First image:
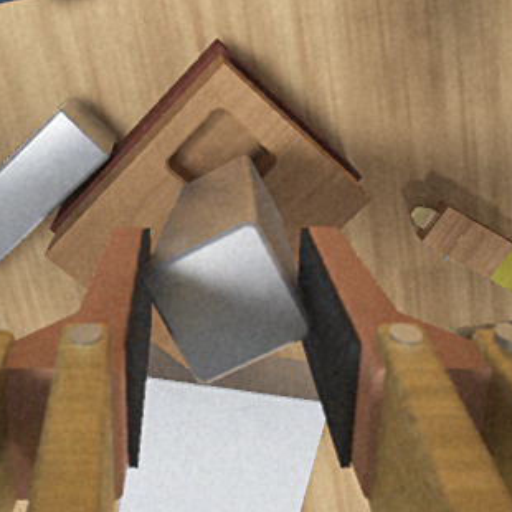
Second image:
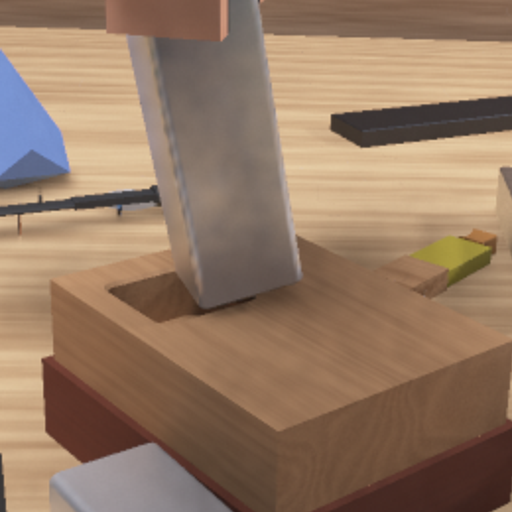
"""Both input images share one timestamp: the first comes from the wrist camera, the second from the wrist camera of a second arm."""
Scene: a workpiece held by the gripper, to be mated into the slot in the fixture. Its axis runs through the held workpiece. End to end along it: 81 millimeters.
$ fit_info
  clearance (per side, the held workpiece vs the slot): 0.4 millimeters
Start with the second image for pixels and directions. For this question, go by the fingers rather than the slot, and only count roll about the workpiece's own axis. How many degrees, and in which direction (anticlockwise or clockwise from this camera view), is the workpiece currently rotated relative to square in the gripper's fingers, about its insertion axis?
28°, anticlockwise
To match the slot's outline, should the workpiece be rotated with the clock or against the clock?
against
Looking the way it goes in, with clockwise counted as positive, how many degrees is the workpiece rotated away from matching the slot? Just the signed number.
+19
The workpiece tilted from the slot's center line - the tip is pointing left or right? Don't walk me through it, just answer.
Right
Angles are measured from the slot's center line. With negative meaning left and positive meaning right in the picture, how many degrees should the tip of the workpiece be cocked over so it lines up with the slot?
-10°
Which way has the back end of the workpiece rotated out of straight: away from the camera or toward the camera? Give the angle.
Toward the camera, 3°
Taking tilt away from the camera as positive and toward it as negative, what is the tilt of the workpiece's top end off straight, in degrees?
-3°
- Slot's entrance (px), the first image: [220, 161]
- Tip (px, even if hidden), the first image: [231, 204]
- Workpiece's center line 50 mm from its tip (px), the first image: [228, 252]
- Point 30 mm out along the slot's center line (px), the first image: [227, 196]
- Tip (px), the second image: [238, 277]
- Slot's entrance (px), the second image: [180, 291]
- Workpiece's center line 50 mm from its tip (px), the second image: [200, 74]
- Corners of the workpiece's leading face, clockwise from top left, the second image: [178, 272], [268, 246], [300, 282], [205, 310]
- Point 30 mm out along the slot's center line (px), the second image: [179, 169]
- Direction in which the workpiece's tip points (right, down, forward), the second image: [0.12, 0.89, 0.44]
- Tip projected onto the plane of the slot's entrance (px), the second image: [238, 290]
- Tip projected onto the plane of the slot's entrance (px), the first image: [230, 200]
